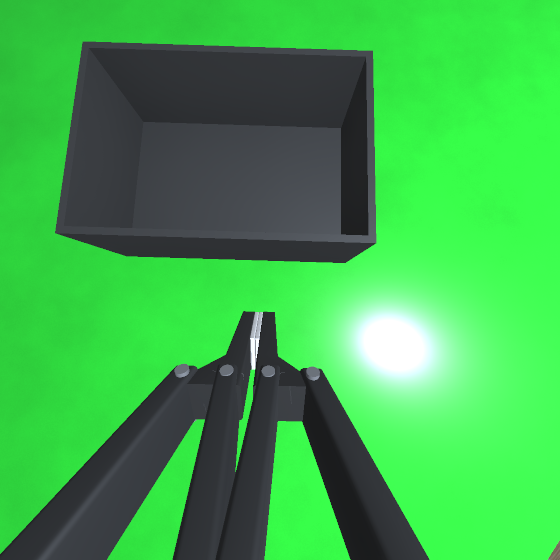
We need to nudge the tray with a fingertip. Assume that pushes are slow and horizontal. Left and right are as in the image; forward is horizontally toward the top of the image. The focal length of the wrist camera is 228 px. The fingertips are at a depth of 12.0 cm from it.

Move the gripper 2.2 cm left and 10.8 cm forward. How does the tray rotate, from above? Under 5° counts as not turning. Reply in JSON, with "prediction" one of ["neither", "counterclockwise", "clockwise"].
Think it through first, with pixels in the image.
The push goes from (259, 326) to (222, 135).
In the image, it goes mostly up.
The center of mass is at (234, 174). Projected to the push's height, it's at (225, 146).
The push's line passes through the center of mass.
Pushing up, through the center of mass, slides it with almost no turn.
Answer: {"prediction": "neither"}
